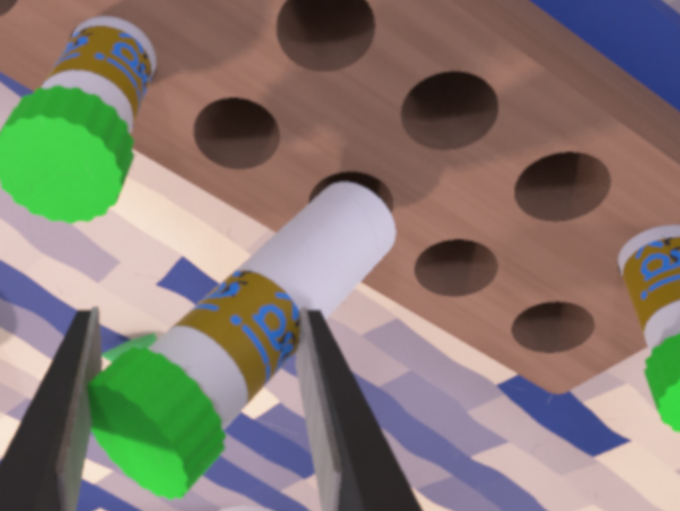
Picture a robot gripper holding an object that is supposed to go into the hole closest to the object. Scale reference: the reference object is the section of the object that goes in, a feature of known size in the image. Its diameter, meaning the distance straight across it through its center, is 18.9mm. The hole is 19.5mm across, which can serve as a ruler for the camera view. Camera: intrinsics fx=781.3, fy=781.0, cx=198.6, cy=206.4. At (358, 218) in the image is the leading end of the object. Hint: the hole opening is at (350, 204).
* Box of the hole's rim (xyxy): [308, 171, 393, 235]
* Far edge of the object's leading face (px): (356, 248)
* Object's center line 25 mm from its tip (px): (294, 281)
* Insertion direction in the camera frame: [0.15, -0.64, 0.75]
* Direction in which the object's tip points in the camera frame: [0.63, -0.49, 0.60]
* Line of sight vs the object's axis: 44.9°
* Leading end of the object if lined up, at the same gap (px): (350, 236)
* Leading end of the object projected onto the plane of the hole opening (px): (358, 186)
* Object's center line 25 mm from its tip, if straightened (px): (357, 302)

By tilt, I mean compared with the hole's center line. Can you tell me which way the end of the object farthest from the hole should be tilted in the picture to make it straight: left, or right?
Right

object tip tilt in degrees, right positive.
29.7

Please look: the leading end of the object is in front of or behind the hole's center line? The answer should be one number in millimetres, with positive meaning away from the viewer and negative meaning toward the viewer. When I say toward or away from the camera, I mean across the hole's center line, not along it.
-5.4

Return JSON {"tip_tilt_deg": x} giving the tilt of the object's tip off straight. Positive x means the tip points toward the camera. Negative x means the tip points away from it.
{"tip_tilt_deg": -4.9}

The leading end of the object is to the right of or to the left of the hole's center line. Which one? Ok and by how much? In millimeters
1.7 mm right

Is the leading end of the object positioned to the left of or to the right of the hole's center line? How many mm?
1.7 mm right
